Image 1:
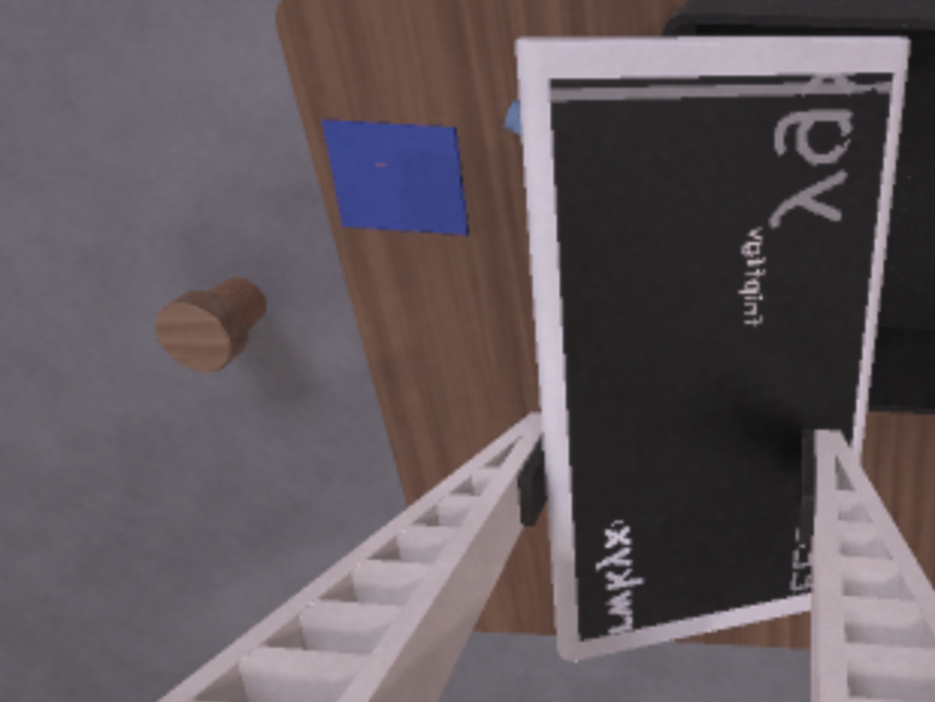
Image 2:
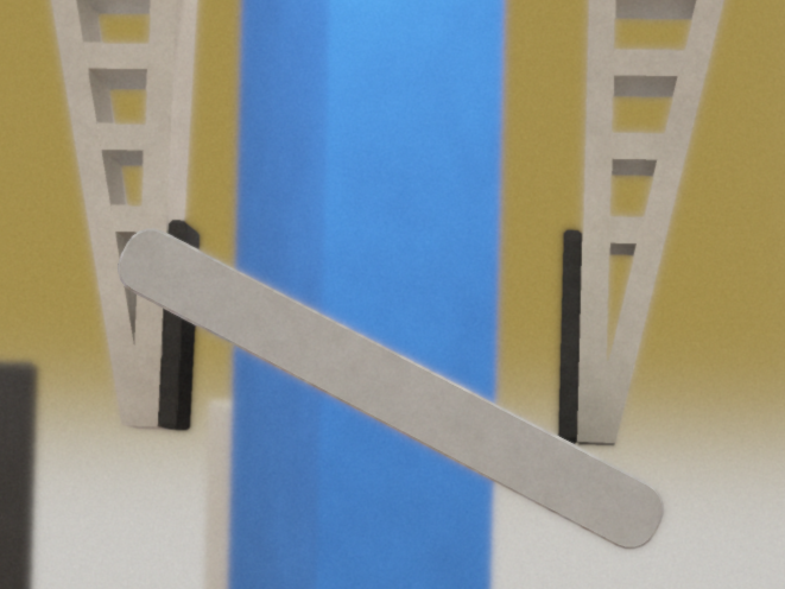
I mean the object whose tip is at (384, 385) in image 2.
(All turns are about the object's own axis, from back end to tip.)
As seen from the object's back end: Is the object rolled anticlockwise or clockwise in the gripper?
anticlockwise

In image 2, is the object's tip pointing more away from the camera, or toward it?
toward

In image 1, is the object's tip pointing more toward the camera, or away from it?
away

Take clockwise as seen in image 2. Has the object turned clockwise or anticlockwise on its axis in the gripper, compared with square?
clockwise
